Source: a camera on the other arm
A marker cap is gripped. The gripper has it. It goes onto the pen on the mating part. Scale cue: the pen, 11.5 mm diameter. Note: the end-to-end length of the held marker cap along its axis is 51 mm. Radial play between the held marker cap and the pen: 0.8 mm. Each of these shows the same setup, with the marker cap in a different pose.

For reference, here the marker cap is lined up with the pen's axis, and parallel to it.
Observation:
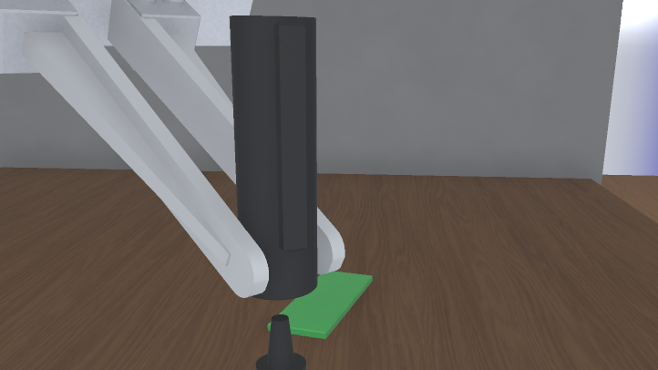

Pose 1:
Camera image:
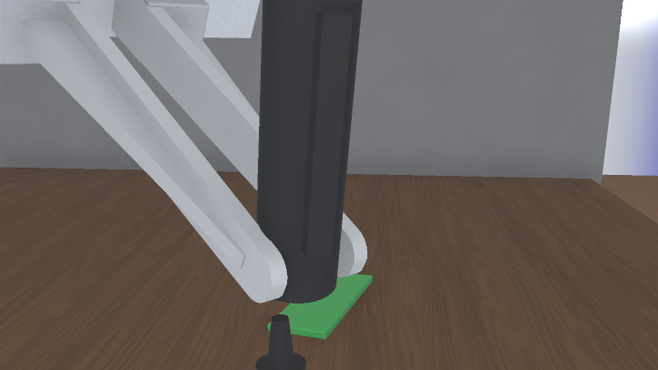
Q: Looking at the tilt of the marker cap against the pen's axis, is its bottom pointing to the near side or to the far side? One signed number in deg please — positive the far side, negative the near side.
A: 10
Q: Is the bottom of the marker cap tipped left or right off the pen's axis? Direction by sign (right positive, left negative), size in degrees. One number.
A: -4
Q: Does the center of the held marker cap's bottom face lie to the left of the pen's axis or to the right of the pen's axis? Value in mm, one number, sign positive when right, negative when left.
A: 3.2
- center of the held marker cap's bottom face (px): [295, 282]
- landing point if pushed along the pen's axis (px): [296, 334]

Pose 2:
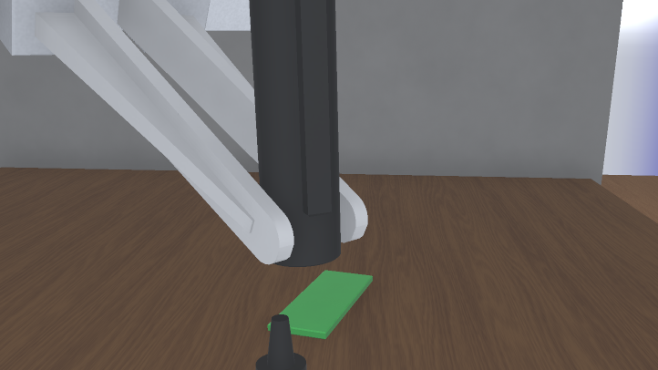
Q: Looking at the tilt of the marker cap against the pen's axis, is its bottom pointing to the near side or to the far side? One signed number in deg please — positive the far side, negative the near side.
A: -1
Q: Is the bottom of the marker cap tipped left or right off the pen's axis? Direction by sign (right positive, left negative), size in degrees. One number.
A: 1
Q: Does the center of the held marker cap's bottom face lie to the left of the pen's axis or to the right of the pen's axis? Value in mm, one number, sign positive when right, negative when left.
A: 4.6
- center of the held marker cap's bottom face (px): [302, 254]
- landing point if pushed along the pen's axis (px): [303, 317]

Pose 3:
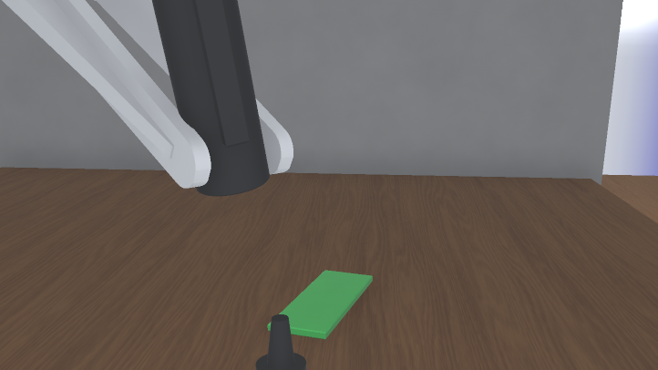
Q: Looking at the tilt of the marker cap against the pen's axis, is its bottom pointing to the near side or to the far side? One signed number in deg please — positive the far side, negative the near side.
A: 6
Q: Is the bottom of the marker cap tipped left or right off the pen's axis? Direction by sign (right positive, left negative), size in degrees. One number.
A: 9
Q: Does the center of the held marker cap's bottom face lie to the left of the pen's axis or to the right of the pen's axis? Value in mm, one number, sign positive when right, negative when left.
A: -8.4
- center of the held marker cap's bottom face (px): [233, 182]
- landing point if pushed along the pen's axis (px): [238, 296]

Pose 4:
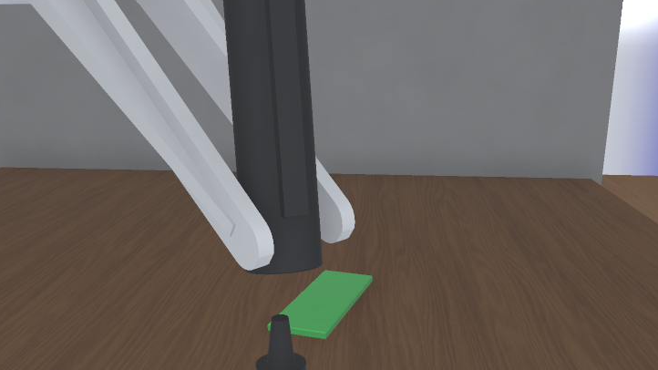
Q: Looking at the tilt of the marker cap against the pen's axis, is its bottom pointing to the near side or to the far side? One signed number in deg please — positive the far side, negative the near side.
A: -11
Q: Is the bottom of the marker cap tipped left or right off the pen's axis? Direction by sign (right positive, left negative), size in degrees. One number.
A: 3
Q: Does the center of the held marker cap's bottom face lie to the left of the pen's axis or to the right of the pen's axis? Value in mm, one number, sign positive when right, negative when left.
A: 1.0
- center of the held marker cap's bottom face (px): [283, 267]
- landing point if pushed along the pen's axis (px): [285, 320]

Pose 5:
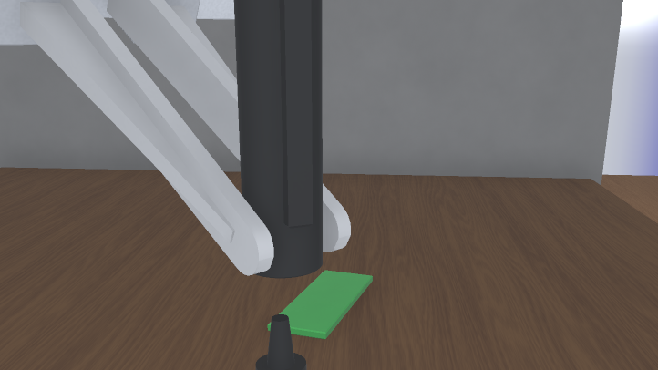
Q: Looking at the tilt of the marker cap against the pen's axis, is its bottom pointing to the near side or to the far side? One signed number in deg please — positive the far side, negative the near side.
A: 0
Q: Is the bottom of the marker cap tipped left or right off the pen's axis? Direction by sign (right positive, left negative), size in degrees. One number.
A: 0
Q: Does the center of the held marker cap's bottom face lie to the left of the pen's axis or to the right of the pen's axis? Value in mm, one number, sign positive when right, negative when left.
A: 1.0
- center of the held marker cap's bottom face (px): [283, 264]
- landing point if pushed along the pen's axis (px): [284, 320]

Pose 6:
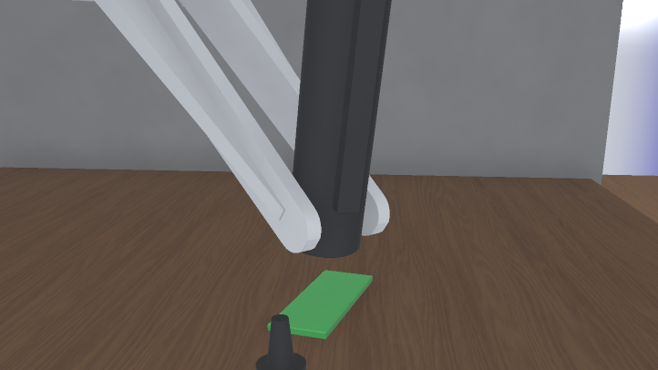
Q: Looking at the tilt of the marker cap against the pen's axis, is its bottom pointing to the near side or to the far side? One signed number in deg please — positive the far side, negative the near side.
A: 6
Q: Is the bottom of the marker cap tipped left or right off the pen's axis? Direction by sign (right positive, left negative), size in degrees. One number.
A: -5
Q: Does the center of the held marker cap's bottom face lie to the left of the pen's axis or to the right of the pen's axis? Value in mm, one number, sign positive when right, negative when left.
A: 9.0
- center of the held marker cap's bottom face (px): [323, 242]
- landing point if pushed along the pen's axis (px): [323, 303]

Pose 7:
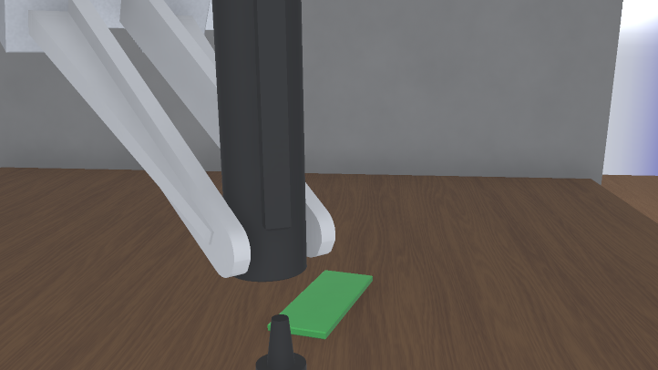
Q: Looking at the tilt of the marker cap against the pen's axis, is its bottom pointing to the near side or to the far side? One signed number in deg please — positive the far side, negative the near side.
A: -1
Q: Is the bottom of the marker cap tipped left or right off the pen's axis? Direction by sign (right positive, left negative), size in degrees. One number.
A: 1
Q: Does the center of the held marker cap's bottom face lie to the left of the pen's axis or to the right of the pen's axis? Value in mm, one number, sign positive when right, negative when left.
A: -2.2
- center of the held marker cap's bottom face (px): [267, 268]
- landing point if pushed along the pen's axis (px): [269, 324]
